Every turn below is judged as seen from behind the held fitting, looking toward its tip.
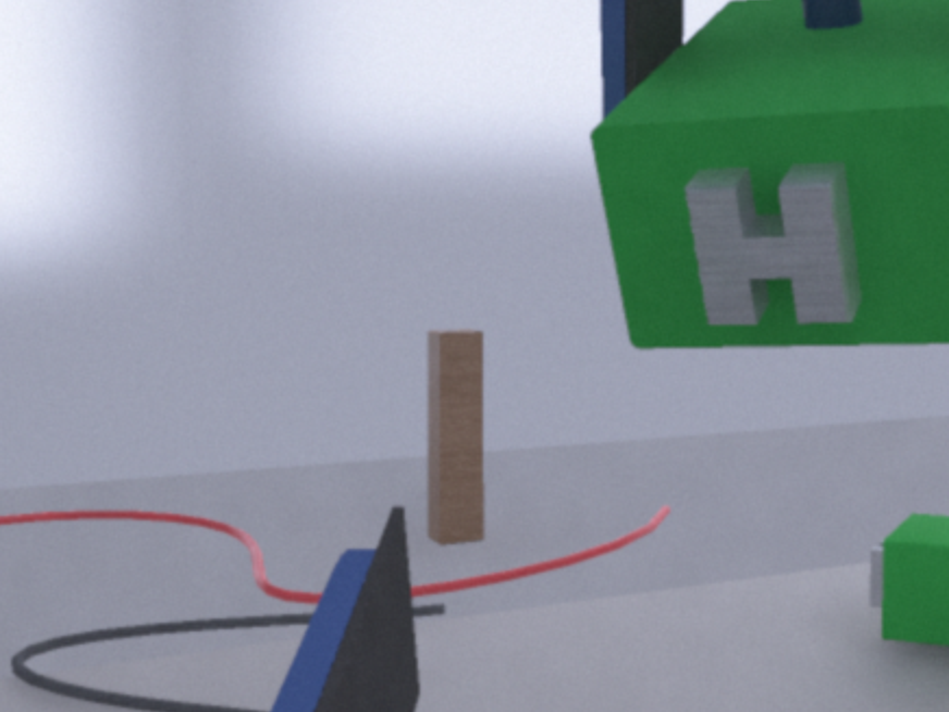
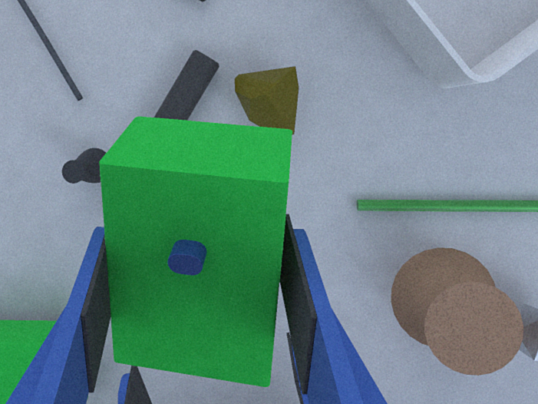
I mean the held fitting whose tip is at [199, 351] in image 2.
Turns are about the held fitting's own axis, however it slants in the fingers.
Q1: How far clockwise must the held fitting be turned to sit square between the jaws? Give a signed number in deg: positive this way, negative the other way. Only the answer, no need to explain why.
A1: -10.4
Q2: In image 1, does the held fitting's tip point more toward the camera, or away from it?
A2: Toward
